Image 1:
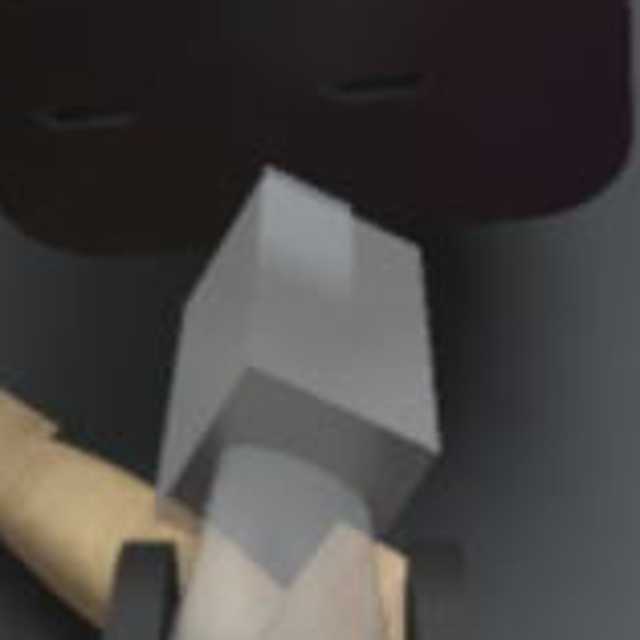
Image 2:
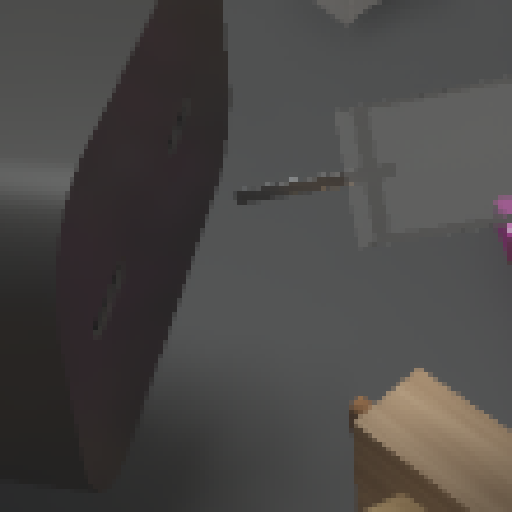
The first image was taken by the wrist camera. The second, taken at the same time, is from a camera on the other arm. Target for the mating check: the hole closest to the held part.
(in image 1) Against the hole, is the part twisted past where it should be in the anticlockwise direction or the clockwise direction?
clockwise
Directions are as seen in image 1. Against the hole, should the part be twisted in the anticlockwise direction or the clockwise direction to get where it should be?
anticlockwise
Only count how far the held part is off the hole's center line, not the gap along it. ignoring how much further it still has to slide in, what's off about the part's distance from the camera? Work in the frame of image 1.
it's too far
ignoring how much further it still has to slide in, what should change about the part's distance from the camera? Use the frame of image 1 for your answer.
make it closer
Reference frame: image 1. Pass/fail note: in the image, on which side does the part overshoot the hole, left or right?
Left
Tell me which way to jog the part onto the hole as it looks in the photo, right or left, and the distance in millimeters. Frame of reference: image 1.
Right, 7.3 millimeters
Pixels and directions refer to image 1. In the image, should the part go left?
No
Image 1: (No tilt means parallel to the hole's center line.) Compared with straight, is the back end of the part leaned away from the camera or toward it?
Toward the camera
